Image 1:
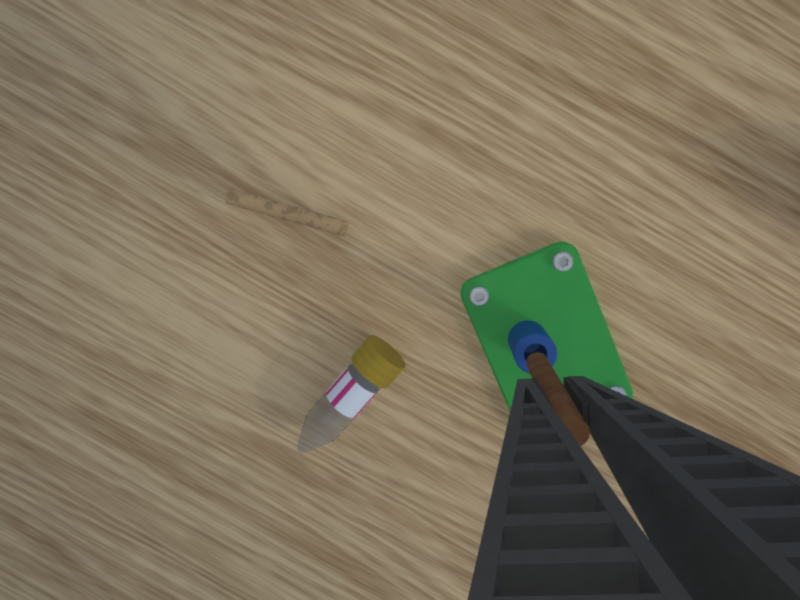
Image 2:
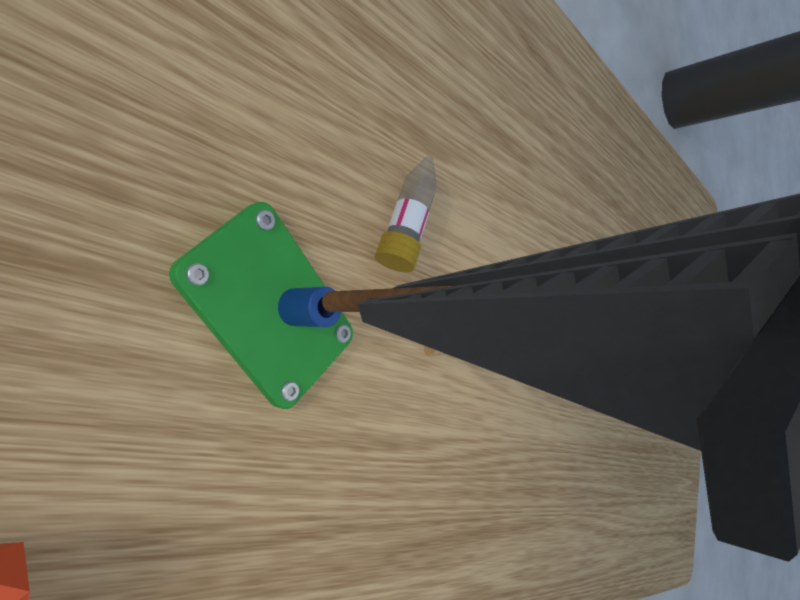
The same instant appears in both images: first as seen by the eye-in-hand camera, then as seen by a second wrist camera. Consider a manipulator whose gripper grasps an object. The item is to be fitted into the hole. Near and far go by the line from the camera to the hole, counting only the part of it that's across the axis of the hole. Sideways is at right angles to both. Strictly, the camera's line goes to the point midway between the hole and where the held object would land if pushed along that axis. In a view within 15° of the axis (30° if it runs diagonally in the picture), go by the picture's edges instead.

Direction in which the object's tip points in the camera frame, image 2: [-0.69, 0.01, 0.72]
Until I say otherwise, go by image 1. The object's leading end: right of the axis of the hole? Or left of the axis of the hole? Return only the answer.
Left
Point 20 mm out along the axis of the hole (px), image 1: (548, 377)
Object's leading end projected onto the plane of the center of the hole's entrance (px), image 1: (535, 360)
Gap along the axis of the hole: 3 mm
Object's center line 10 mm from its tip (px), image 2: (352, 301)
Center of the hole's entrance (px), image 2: (326, 306)
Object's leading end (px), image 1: (537, 363)
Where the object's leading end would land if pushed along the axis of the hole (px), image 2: (325, 301)
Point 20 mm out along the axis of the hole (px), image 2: (371, 306)
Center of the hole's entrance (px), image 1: (535, 354)
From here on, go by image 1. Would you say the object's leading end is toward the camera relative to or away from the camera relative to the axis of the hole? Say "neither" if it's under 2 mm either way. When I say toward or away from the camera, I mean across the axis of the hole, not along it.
neither
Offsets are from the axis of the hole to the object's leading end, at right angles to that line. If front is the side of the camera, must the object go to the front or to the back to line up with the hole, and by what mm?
To the front, 1 mm.
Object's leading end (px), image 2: (331, 301)
